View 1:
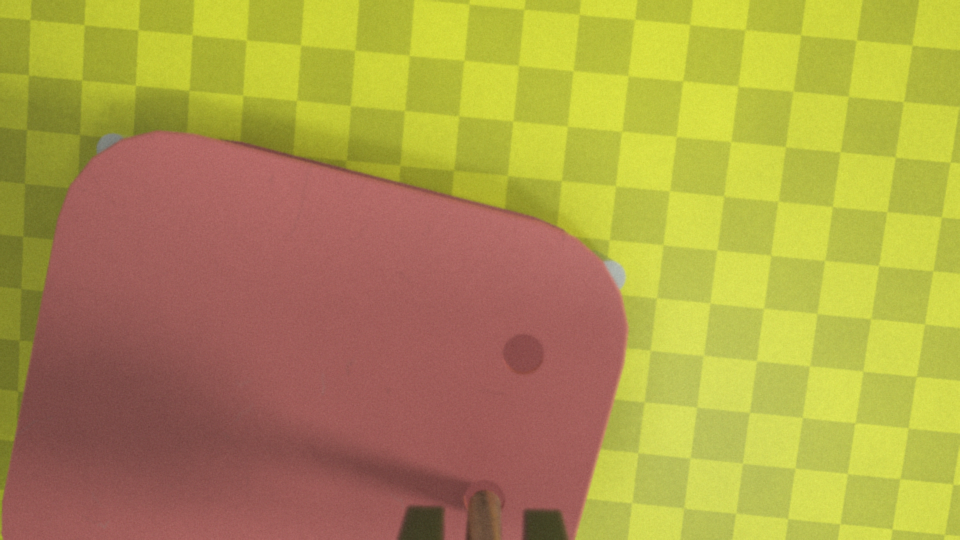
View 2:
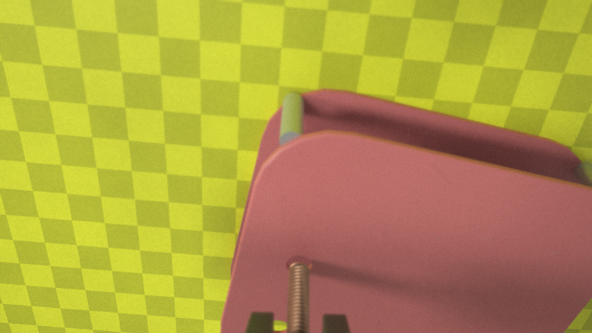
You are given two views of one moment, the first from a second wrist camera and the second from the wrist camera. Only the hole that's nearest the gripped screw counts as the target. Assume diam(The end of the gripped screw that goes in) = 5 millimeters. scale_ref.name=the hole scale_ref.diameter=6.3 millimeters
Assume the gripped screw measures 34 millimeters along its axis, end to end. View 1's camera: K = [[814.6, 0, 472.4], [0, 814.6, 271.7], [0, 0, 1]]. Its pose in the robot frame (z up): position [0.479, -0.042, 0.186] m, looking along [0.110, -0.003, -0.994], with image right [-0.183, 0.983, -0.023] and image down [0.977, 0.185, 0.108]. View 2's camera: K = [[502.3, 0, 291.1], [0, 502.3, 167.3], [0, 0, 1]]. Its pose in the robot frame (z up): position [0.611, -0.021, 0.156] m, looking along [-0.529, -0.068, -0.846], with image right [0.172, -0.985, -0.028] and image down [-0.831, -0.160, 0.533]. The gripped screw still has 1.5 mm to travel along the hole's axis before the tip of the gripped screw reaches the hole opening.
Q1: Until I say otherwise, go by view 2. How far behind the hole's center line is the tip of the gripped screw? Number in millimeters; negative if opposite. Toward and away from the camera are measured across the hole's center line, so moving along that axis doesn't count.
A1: -0.3

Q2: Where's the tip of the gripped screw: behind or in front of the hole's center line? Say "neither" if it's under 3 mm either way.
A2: neither

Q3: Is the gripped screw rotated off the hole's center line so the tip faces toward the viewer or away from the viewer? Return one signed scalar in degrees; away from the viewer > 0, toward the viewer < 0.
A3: -2

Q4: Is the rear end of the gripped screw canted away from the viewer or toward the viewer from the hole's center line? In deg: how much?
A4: 2 degrees away
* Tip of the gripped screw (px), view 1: (484, 505)
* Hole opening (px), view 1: (484, 499)
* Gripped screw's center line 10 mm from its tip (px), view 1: (483, 530)
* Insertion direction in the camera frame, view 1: [0.02, -0.11, 0.99]
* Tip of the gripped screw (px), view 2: (299, 268)
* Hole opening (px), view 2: (299, 265)
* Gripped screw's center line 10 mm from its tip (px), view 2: (298, 301)
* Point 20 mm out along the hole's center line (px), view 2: (297, 332)
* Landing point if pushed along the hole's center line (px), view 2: (299, 264)
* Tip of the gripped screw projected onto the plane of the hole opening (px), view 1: (484, 501)
